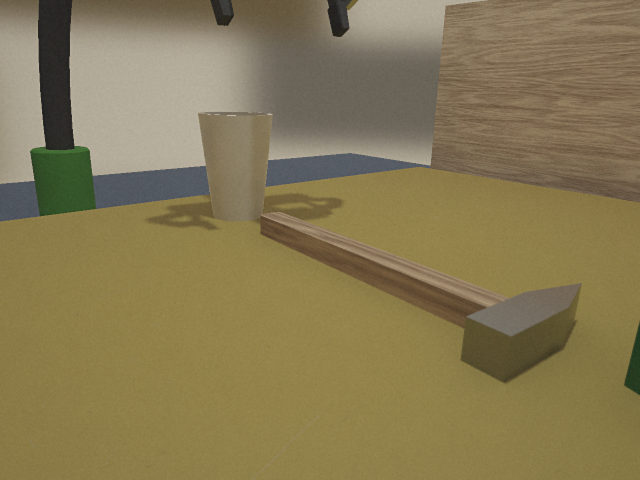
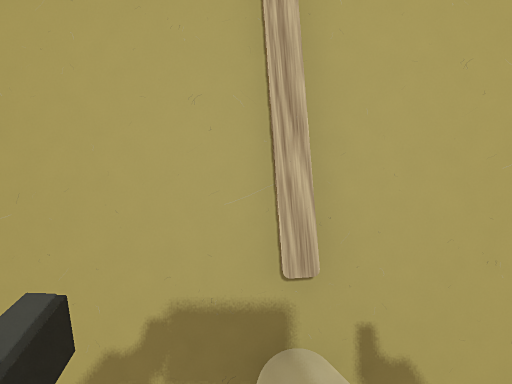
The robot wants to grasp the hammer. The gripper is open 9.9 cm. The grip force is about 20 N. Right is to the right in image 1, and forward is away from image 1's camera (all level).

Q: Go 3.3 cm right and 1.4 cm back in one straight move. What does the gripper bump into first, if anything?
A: Nothing
